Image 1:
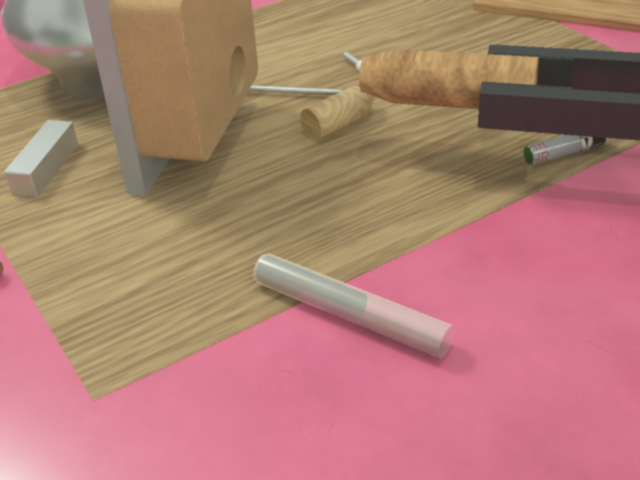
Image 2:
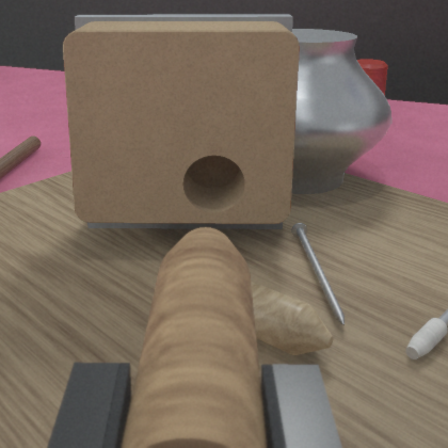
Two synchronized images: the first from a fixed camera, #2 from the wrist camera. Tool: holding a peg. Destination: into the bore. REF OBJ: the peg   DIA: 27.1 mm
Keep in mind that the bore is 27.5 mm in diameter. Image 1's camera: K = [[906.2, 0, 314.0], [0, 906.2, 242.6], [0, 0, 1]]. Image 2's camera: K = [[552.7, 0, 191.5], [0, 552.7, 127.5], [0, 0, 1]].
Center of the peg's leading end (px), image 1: (363, 74)
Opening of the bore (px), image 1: (237, 72)
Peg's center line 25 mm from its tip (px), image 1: (411, 77)
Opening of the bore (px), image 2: (213, 184)
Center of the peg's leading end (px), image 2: (205, 252)
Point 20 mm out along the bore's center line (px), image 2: (214, 203)
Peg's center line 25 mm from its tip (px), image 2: (203, 296)
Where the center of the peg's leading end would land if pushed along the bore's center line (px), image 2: (204, 172)
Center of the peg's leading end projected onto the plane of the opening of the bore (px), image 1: (234, 65)
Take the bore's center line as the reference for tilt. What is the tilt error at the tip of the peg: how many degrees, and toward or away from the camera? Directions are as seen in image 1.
2° away from the camera
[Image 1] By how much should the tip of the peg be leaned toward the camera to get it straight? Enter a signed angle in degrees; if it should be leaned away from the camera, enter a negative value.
2°
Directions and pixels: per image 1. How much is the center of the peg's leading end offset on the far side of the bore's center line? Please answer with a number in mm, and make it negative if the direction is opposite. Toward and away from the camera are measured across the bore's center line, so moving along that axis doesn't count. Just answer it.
-6.4
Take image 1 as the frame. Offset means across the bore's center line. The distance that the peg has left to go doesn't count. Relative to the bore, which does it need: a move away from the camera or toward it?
away
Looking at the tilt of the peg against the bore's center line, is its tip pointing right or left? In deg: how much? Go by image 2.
Right, 2°
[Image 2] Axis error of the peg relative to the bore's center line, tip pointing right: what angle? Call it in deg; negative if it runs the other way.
+2
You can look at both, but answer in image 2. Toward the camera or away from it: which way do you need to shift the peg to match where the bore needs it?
Away
